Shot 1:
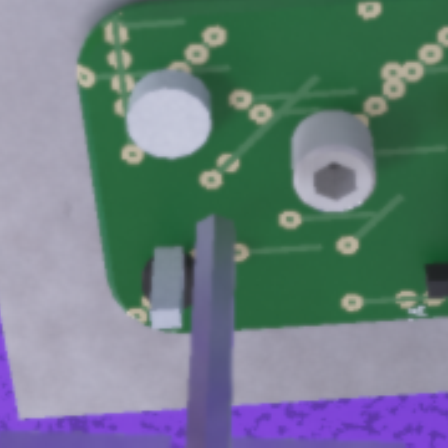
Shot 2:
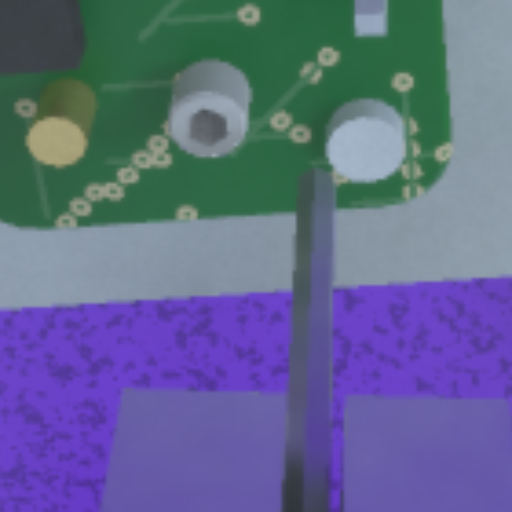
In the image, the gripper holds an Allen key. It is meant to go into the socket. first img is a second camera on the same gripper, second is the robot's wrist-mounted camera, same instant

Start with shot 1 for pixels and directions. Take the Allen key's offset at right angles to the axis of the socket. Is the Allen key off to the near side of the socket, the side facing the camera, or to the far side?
near

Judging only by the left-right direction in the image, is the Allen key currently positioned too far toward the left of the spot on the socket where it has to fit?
Yes

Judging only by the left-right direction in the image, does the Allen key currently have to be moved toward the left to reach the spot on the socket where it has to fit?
No

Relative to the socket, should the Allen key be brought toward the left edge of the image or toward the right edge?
It should be brought toward the right edge.
